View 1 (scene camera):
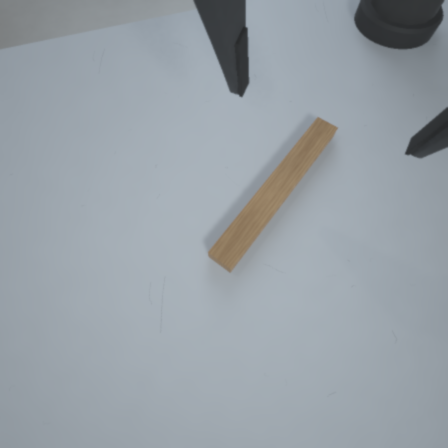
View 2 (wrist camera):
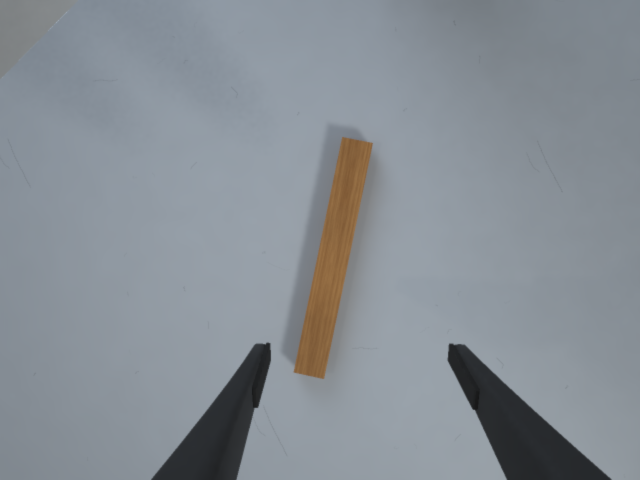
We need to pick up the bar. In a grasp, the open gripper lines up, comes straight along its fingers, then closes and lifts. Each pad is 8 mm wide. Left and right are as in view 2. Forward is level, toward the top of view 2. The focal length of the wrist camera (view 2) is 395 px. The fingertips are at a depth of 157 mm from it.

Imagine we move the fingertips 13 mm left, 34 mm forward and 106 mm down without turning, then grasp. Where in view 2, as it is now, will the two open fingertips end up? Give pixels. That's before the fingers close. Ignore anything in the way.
(276, 255) and (382, 255)

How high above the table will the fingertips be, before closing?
15 mm

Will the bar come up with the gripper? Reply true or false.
false
